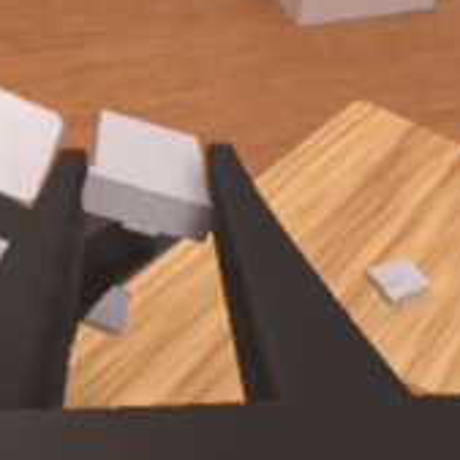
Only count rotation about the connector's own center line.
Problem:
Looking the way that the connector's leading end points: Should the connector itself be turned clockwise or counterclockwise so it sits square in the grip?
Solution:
counterclockwise
